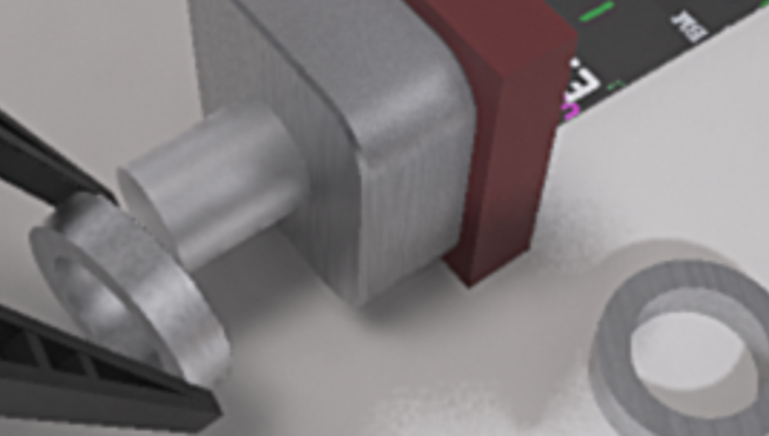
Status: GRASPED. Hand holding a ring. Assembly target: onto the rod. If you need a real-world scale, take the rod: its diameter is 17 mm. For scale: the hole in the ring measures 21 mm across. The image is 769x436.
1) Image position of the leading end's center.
(149, 285)
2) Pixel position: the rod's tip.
(149, 222)
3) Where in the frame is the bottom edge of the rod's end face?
(181, 277)
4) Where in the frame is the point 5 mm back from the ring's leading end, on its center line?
(121, 309)
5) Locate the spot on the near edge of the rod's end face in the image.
(160, 214)
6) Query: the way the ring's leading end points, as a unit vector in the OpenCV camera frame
[0.68, -0.63, 0.37]
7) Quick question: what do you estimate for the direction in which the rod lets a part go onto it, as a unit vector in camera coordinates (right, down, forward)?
[0.81, -0.51, 0.28]
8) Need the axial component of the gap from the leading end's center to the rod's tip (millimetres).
5.1
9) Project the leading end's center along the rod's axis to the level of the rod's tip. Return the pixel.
(182, 265)
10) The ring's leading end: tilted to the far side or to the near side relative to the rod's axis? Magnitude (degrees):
7 degrees to the far side
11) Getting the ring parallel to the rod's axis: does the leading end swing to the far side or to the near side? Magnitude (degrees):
7 degrees to the near side
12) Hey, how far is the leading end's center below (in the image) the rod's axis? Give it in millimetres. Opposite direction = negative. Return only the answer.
+7.1
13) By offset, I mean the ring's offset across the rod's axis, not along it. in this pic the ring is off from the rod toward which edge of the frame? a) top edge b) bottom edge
b
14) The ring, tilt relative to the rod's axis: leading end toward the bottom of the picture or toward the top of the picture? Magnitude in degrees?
9 degrees up
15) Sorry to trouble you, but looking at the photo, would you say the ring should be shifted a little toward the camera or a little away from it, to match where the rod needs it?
away
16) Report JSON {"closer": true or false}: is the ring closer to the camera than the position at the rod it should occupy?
{"closer": true}
